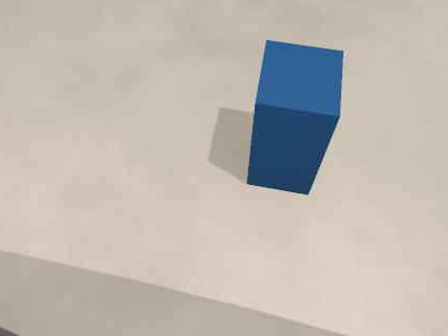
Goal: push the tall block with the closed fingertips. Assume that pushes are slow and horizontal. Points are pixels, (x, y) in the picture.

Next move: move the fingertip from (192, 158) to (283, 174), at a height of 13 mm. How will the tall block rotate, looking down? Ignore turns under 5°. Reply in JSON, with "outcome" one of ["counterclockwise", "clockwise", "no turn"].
{"outcome": "counterclockwise"}
